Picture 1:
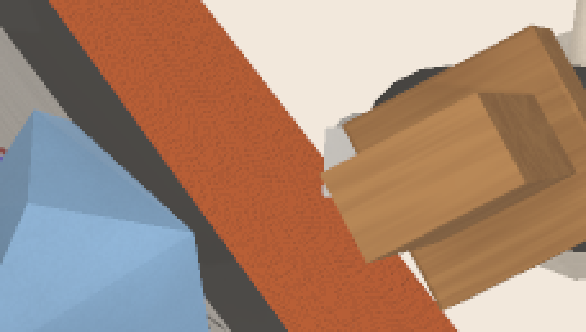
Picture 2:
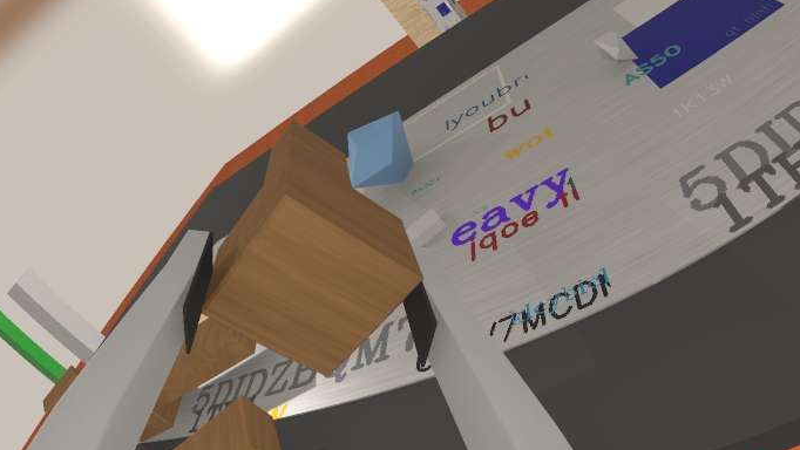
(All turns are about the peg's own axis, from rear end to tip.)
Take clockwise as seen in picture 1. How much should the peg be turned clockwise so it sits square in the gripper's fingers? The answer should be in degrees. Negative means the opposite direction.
+30
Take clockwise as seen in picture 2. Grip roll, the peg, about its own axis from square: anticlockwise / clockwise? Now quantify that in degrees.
clockwise, 30 degrees
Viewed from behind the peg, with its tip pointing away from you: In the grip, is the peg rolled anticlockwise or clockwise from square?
clockwise
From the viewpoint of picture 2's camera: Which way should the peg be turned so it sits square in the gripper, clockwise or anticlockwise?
anticlockwise
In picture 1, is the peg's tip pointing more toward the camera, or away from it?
toward
